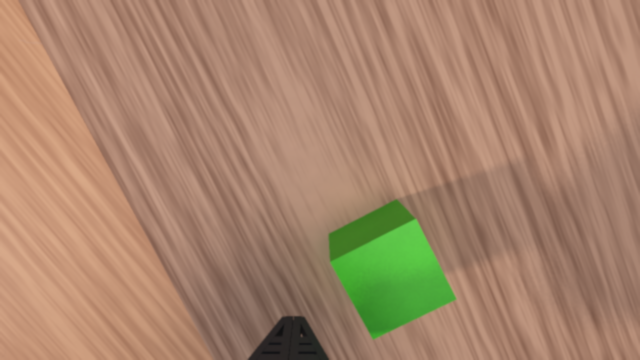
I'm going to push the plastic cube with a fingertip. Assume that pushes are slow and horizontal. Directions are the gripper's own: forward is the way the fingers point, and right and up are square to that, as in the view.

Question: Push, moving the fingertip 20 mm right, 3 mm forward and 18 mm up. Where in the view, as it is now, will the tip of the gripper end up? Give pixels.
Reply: (350, 271)

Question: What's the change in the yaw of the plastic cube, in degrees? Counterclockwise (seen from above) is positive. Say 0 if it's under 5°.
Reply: -14
